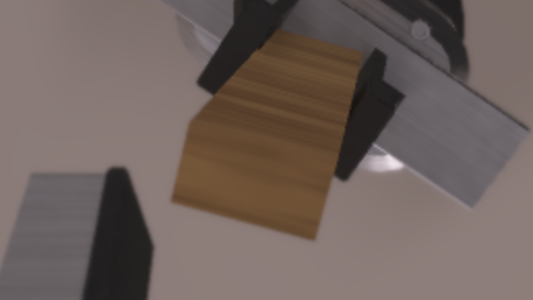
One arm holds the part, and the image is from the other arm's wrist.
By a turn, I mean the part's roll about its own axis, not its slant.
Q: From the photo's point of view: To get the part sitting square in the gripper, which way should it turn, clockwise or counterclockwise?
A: Clockwise
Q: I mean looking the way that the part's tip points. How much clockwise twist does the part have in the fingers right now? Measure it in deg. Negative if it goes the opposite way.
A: 18.9
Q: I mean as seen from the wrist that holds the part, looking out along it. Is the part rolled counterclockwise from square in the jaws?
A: No
